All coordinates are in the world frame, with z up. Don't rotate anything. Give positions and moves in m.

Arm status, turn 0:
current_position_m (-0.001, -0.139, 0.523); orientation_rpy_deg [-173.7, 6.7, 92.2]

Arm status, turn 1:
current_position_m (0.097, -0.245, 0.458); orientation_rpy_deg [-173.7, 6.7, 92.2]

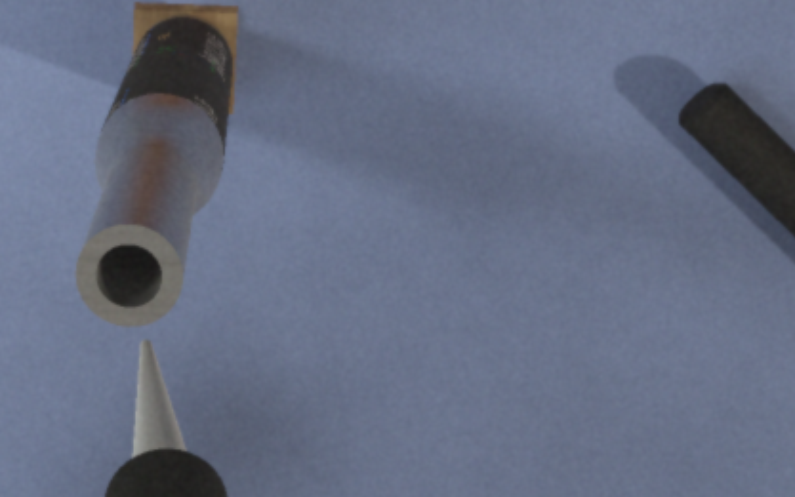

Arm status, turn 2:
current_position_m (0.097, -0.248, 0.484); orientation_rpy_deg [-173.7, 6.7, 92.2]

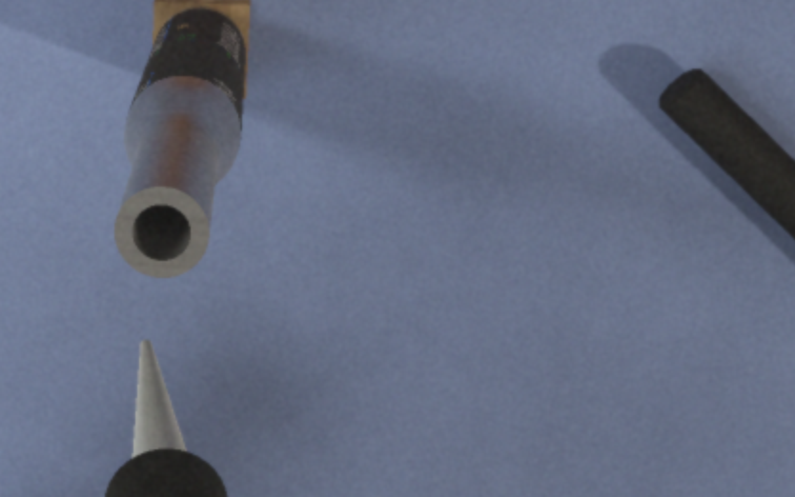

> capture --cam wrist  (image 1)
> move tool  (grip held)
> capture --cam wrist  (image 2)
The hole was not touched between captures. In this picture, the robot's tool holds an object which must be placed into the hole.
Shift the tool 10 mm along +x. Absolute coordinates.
(0.107, -0.248, 0.484)

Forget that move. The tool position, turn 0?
(-0.001, -0.139, 0.523)
